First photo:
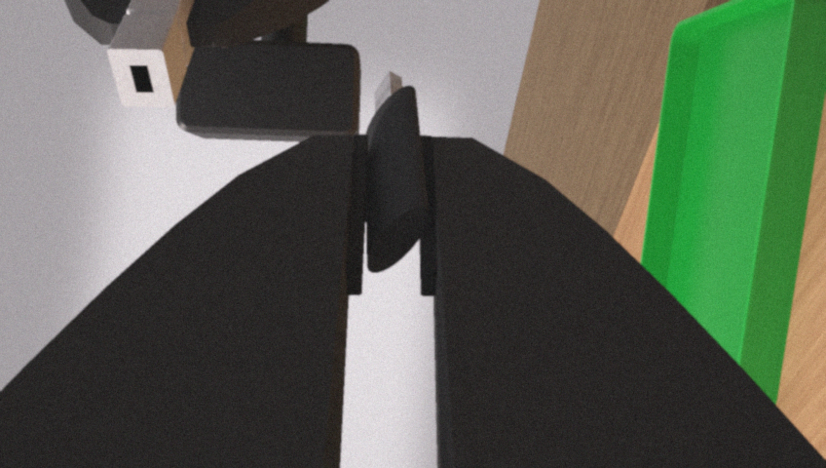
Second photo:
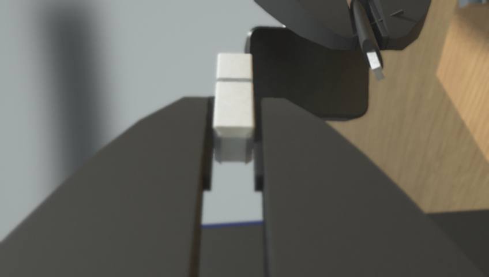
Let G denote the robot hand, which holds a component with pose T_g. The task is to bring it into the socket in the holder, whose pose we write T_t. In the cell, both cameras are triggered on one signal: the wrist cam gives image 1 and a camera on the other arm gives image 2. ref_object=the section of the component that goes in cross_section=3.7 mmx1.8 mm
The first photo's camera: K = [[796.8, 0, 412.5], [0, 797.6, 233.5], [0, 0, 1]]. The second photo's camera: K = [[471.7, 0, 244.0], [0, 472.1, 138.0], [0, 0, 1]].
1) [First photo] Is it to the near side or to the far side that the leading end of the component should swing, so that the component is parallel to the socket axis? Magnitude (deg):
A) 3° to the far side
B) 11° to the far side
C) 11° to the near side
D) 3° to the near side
D

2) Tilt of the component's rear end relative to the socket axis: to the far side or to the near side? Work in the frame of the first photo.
near side

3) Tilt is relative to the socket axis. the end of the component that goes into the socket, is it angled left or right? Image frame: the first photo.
left

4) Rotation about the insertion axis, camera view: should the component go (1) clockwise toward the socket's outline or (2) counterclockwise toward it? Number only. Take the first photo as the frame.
2

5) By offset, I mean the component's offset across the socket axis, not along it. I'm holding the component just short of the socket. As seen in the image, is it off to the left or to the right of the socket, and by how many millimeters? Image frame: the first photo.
To the right, 30.2 mm

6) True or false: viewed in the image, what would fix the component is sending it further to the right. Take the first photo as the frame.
False

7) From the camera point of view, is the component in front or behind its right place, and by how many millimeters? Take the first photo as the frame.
In front, 10.5 mm

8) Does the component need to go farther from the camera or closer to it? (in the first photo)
Farther from the camera, by 10.5 mm.

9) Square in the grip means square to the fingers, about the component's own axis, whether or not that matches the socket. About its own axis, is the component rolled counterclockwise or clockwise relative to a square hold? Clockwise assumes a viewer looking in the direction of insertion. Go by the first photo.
clockwise
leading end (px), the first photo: [388, 84]
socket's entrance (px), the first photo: [141, 79]
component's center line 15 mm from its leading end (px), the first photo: [392, 155]
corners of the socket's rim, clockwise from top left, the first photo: [129, 65], [147, 65], [154, 92], [136, 92]
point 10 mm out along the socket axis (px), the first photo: [122, 126]
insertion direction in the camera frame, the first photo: [-0.01, -0.71, 0.71]
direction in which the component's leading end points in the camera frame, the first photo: [-0.05, -0.67, 0.74]
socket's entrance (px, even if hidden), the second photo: [234, 71]
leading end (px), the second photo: [378, 73]
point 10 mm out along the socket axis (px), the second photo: [235, 46]
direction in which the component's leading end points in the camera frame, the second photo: [-0.04, 0.64, -0.76]
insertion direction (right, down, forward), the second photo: [0.01, 0.68, -0.73]
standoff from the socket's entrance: 2.8 mm
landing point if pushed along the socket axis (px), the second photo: [381, 81]
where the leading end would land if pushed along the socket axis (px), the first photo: [388, 71]

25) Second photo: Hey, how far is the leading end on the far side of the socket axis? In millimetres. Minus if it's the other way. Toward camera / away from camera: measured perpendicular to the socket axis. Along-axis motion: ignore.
10.1

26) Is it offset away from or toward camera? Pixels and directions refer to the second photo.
Away
